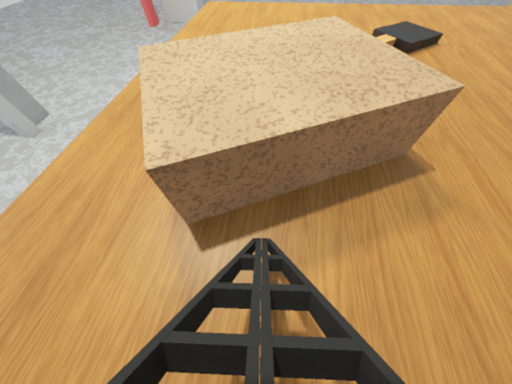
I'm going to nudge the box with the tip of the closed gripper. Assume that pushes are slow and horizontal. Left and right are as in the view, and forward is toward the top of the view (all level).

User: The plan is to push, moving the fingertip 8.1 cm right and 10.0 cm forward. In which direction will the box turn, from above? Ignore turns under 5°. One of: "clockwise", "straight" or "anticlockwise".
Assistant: anticlockwise

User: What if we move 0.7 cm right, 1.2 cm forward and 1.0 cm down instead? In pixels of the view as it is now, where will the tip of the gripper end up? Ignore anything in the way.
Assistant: (272, 228)

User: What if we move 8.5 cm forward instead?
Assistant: (259, 137)

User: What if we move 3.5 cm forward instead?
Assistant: (260, 189)
